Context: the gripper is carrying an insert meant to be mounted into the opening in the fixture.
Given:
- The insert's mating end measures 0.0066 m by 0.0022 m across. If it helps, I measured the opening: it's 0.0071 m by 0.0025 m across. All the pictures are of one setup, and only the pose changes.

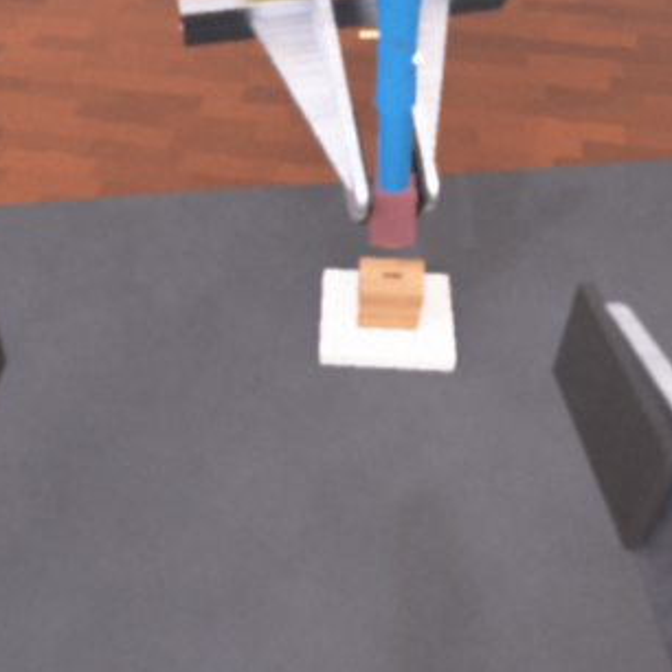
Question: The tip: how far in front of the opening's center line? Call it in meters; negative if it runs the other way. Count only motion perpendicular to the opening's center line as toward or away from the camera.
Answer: -0.0019
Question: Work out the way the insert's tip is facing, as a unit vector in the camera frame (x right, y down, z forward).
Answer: [0.10, 0.65, 0.76]

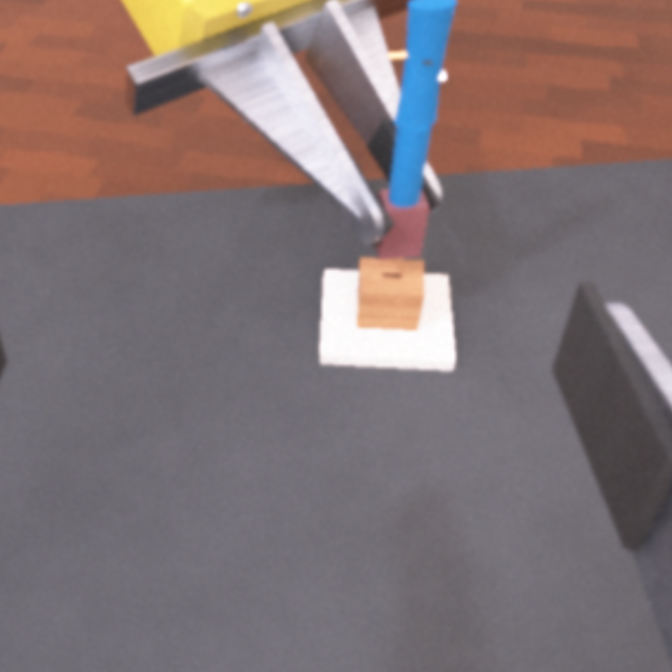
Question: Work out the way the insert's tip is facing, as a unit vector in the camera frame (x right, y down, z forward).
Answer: [0.03, 0.63, 0.78]

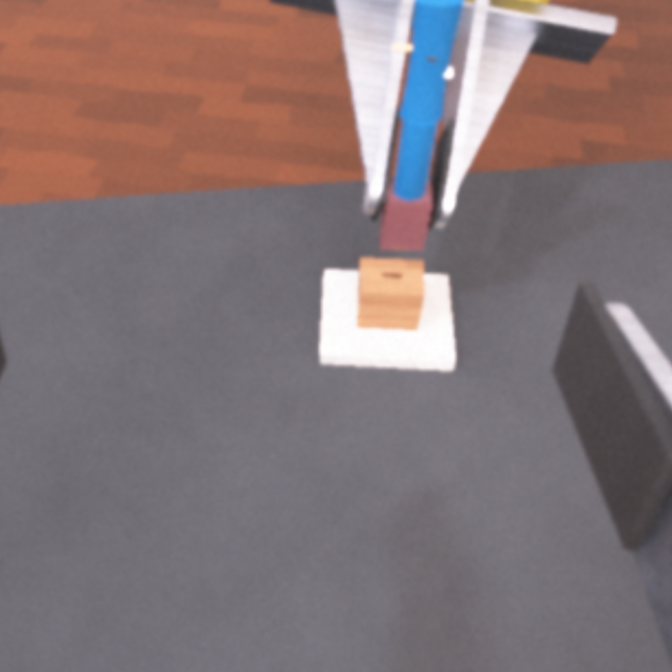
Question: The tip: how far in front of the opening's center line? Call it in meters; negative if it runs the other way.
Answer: -0.0019
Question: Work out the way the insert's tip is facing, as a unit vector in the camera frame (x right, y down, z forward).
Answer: [0.04, 0.59, 0.81]

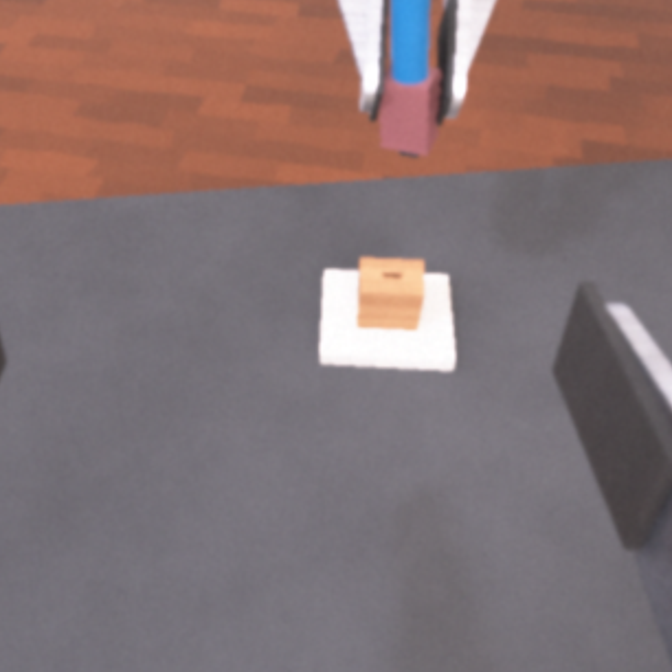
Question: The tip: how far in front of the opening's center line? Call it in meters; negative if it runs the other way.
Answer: -0.0013
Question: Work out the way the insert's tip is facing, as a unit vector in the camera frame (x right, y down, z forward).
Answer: [0.13, 0.63, 0.76]
